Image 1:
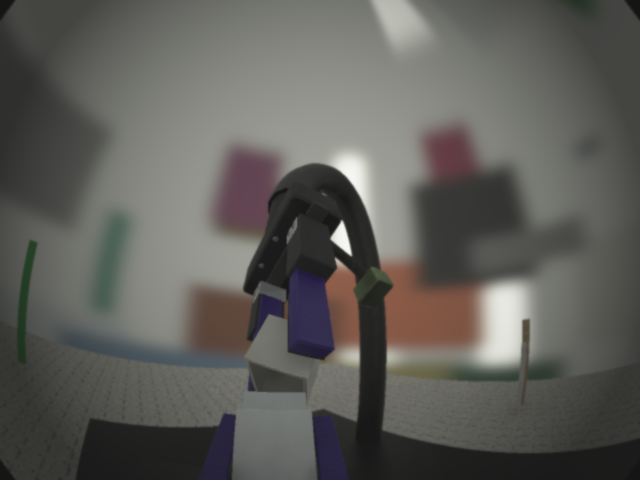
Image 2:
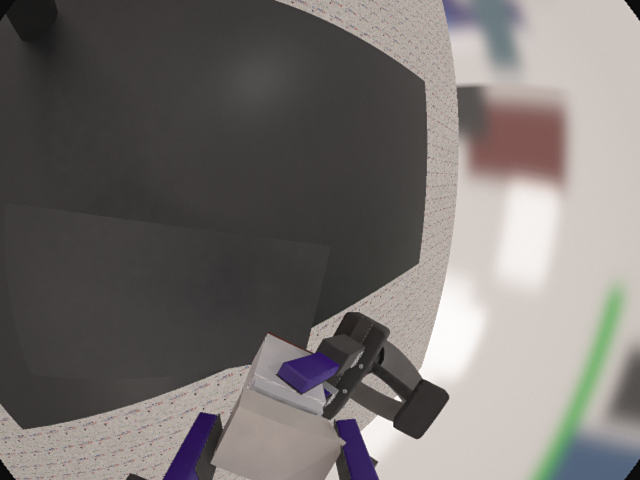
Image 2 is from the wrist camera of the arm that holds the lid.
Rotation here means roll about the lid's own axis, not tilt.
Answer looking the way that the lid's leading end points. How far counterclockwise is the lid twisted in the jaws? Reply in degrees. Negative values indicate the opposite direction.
-24.7
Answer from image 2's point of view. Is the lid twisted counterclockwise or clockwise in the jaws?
clockwise
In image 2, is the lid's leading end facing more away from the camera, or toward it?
away
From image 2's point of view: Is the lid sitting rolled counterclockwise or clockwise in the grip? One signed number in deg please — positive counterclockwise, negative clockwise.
-24.7
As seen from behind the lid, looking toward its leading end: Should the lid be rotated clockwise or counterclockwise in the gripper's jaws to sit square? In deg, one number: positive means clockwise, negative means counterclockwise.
-24.7
